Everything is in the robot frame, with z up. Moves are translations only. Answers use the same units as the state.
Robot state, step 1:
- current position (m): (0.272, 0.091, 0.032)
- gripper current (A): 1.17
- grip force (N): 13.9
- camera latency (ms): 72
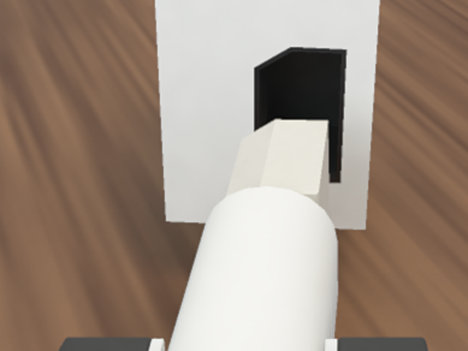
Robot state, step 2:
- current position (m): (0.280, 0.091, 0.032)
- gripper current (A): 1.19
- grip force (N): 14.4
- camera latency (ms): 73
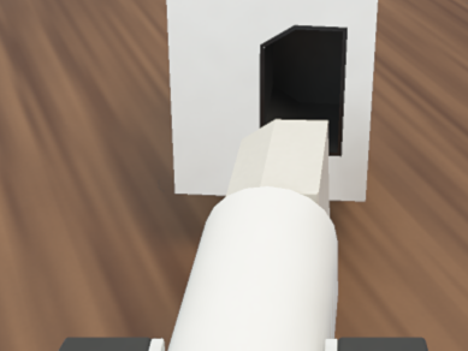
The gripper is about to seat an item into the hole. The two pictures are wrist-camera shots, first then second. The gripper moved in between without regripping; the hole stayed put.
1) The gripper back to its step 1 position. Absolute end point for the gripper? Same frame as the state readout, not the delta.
(0.272, 0.091, 0.032)
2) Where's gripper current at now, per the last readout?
1.19 A
